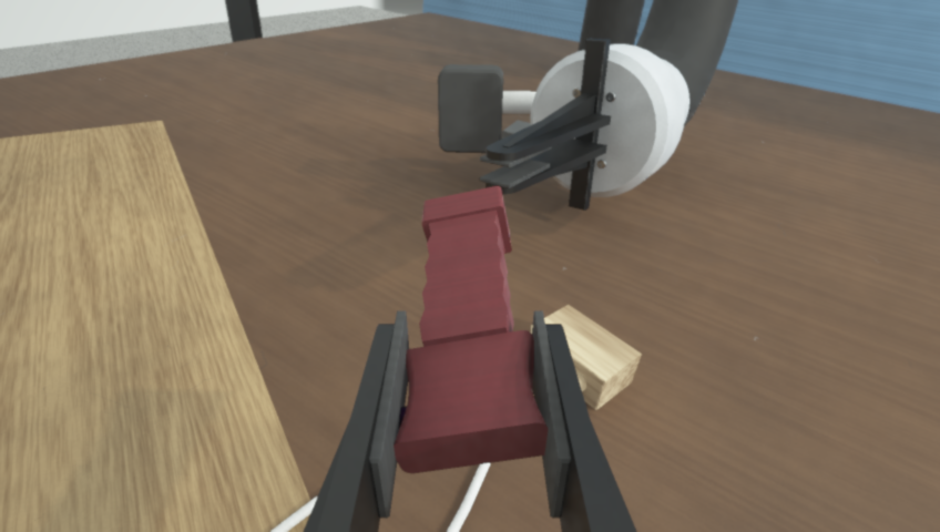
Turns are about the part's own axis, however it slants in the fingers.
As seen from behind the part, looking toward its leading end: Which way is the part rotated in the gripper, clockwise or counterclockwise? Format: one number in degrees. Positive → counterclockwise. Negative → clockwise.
12

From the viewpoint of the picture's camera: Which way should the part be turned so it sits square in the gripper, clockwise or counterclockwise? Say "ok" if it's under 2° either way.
Clockwise

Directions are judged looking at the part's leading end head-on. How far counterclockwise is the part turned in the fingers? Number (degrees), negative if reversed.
-12
